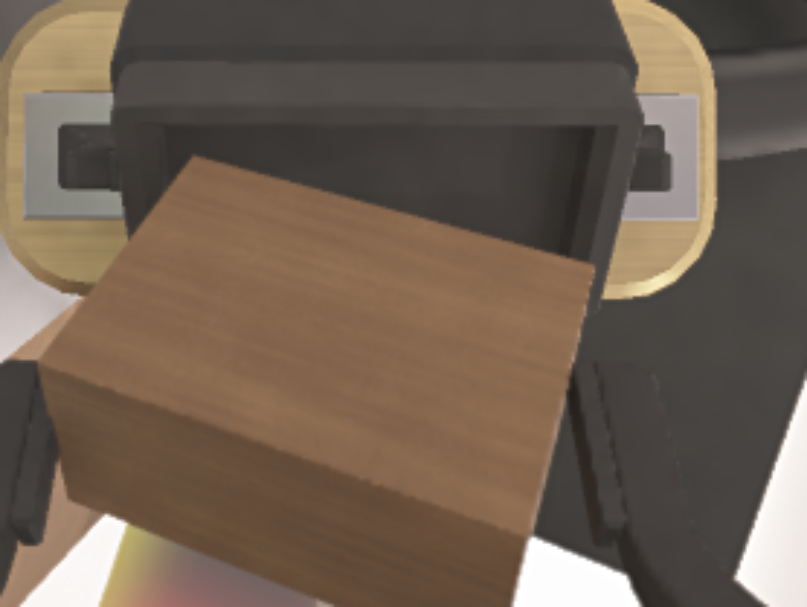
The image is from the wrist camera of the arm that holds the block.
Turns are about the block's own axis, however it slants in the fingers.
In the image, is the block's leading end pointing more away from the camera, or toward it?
away
